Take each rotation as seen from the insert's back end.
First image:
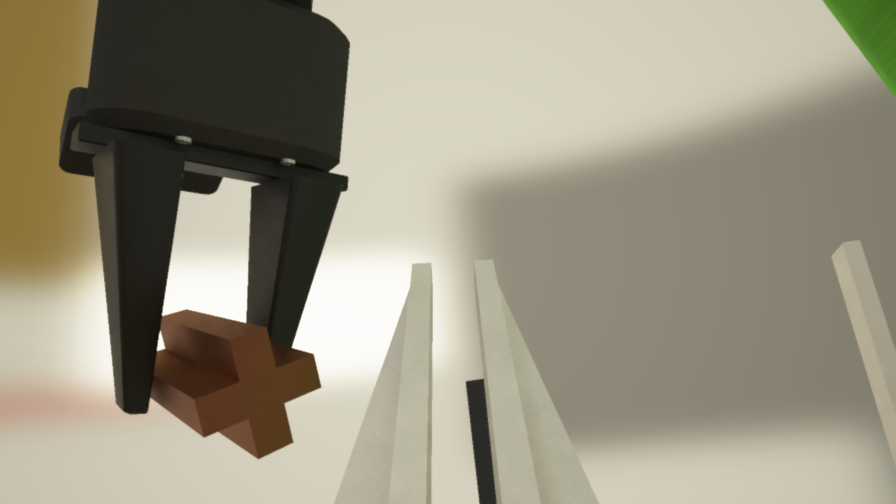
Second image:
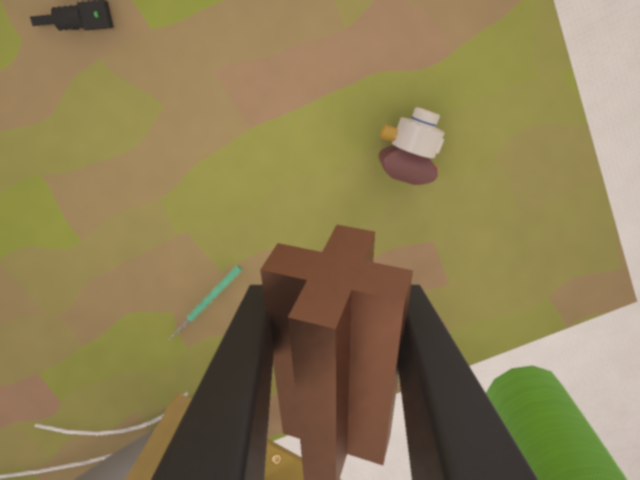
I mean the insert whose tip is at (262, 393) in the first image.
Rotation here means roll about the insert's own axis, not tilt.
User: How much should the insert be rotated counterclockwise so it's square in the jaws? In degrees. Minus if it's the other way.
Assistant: 18.9
